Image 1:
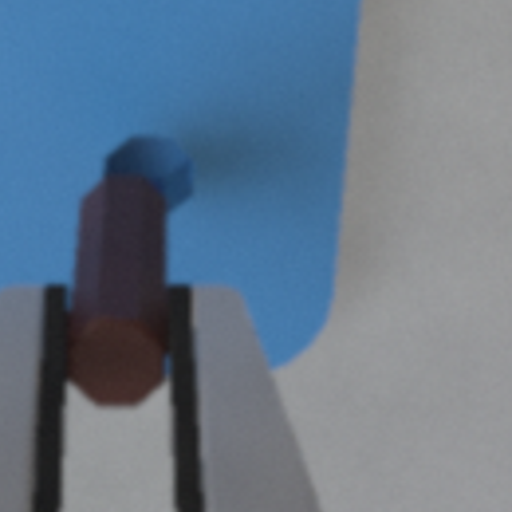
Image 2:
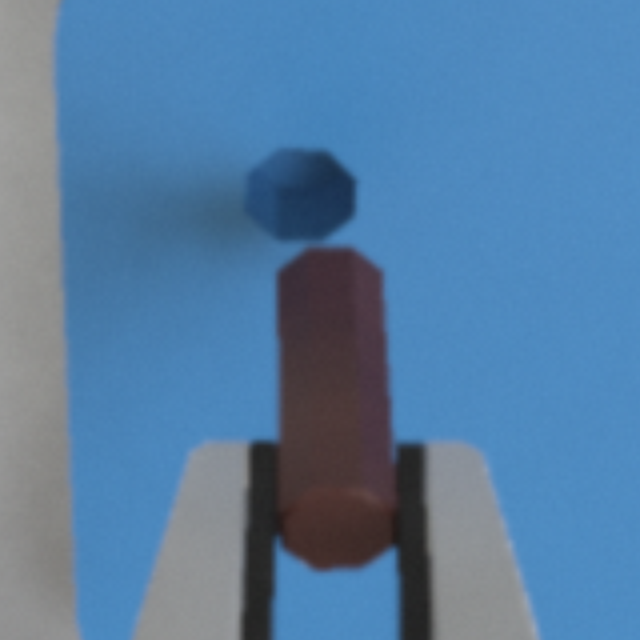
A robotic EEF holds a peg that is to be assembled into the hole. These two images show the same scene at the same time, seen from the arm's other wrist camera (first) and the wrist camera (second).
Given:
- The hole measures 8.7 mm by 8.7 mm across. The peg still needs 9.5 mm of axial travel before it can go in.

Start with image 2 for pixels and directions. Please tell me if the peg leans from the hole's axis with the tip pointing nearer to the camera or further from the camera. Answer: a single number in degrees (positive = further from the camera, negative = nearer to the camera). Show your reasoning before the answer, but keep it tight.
If it were straight, the peg would be seen about 36° from end-on
It's seen about 39° from end-on
Its tail end leans 39 - 36 = 3° further from the camera, so its tip points nearer to the camera
Answer: -3
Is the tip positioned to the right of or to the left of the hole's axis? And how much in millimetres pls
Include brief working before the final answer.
Tip at (329, 284), hole at (300, 196)
Gap along the axis ≈ 9.5 mm
Pushed straight in, it lands at (330, 212)
Its miss has a component of 30.0 px to the right
Scale that way ≈ 12.73 px/mm
Offset = 30.0 / 12.73 = 2.4 mm
Answer: 2.4 mm right
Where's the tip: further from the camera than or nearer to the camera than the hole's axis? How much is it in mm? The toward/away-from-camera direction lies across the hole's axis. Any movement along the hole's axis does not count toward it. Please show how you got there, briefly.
Image 2: tip at (329, 284), hole at (300, 196)
Image 1: tip at (124, 213), hole at (148, 177)
Let g be the gap along the axis, d the offset away from image 2's camera, and s the offset to the right in image 2
s ≈ 2.4 mm
In image 2 it looks 6.5 mm out along the axis: 0.56 g + 0.83 d - 0.01 s = 6.5
In image 1 it looks 3.2 mm out along the axis: 0.48 g - 0.87 d - 0.04 s = 3.2
Solving: g = 9.5 mm, d = 1.5 mm
Answer: 1.5 mm further
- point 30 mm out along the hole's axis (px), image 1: (153, 354)
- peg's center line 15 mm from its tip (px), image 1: (120, 294)
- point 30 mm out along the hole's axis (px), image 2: (294, 444)
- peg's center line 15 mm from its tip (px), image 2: (334, 419)
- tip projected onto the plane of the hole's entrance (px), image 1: (124, 163)
